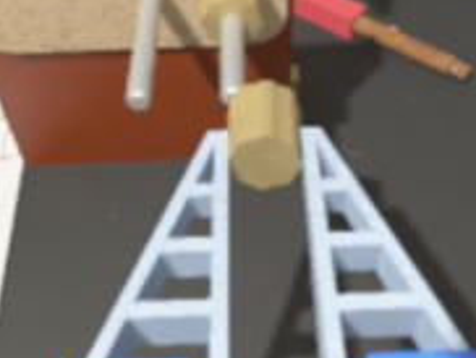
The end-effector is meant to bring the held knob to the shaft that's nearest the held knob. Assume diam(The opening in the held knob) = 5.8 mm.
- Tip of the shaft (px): (233, 98)
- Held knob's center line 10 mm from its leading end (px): (264, 137)
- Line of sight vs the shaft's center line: 45°
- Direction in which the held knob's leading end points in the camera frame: [0.01, -0.65, 0.76]
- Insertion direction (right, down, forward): [-0.03, -0.71, 0.71]
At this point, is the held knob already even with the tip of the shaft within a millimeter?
Yes
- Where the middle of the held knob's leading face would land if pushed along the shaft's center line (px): (264, 104)
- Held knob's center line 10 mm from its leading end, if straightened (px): (266, 140)
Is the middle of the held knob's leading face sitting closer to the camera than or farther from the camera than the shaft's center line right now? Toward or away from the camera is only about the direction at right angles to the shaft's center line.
Farther
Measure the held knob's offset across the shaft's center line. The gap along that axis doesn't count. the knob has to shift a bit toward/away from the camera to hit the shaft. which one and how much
toward, 2.3 mm
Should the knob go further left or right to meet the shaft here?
left
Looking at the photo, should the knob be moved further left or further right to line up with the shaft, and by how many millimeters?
Further left, 7.0 mm
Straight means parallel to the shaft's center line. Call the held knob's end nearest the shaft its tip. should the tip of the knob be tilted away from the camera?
no
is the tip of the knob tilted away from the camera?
yes
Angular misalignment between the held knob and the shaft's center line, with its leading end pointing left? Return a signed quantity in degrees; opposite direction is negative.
-2
